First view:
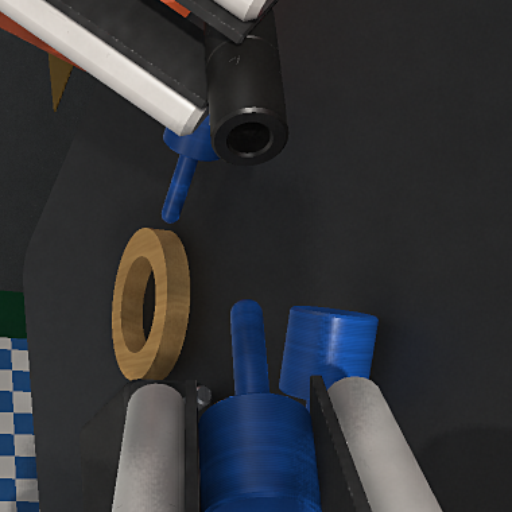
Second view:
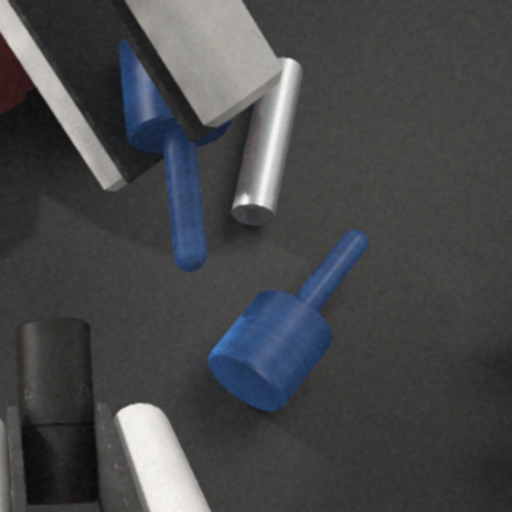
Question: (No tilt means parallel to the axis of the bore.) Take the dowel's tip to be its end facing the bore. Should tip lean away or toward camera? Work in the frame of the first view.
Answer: toward
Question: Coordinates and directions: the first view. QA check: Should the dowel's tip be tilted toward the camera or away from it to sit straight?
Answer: The tip should be tilted 2° toward the camera.
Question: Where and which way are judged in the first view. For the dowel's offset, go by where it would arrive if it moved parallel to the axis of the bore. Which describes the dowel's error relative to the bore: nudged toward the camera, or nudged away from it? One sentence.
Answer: It's nudged away from the camera.
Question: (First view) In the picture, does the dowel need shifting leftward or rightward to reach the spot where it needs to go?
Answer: It needs shifting rightward.
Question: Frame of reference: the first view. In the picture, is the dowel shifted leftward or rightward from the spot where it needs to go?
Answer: It's shifted leftward.
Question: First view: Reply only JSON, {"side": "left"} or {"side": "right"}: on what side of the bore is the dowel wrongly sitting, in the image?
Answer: {"side": "left"}
